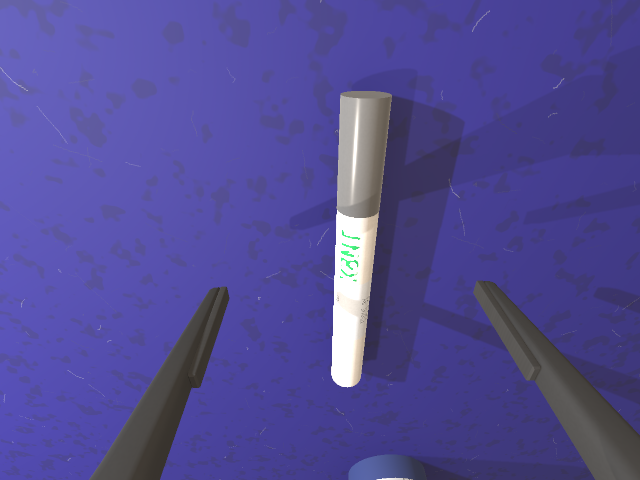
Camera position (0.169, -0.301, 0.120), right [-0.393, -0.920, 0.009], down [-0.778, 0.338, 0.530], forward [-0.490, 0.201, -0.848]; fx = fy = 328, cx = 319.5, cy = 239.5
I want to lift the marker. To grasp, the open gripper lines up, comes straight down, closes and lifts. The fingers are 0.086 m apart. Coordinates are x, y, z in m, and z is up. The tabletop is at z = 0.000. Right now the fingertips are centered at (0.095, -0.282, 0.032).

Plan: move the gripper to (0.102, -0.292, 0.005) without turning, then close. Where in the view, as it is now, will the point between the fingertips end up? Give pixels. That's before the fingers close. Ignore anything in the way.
(361, 224)

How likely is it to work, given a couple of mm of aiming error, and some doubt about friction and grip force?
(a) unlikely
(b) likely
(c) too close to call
b

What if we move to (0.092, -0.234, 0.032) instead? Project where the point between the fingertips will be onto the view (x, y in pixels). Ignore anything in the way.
(235, 333)

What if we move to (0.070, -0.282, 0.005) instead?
(364, 288)

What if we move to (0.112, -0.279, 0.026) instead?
(324, 243)

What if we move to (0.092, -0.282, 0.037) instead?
(355, 303)

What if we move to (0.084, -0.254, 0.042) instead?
(290, 351)

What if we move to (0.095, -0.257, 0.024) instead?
(288, 295)
